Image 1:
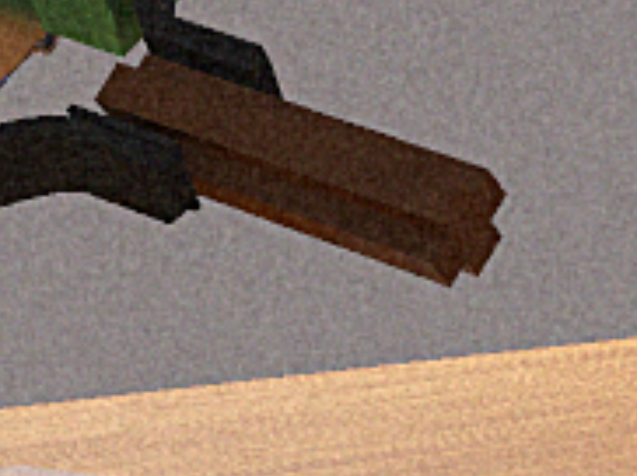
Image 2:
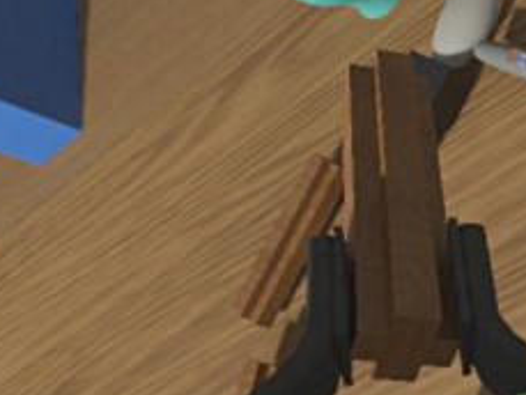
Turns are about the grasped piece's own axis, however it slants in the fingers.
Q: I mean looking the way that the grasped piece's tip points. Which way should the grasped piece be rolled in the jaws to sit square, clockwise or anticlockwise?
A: anticlockwise
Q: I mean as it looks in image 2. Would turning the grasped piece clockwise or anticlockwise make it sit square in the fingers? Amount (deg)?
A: 16° anticlockwise
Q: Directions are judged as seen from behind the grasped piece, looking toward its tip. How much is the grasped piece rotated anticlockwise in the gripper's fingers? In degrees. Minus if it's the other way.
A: -16
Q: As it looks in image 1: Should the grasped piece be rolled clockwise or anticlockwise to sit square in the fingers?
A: clockwise
